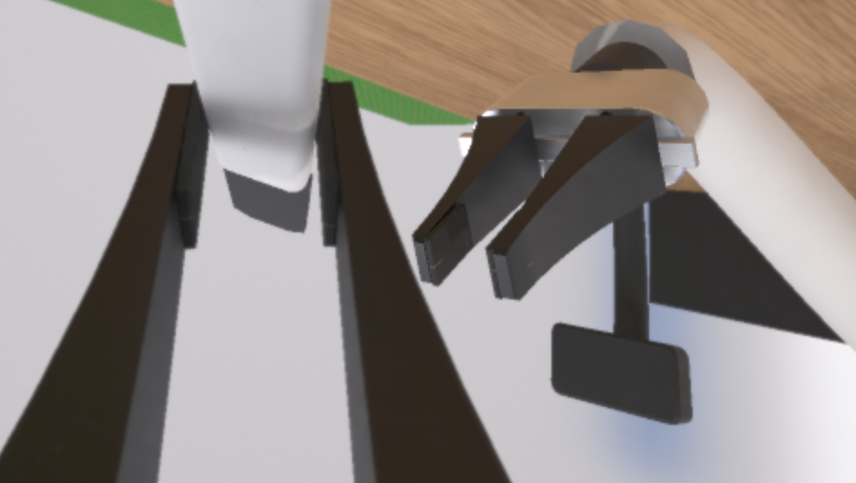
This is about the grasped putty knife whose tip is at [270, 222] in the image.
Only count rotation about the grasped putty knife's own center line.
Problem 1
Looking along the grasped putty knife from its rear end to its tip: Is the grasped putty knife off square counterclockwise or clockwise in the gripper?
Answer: clockwise

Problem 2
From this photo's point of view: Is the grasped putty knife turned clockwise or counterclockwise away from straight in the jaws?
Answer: clockwise

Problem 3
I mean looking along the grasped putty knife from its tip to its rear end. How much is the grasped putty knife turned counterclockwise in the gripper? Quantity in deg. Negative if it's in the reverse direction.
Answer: 20

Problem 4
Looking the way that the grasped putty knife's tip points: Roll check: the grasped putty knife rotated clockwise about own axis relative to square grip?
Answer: yes
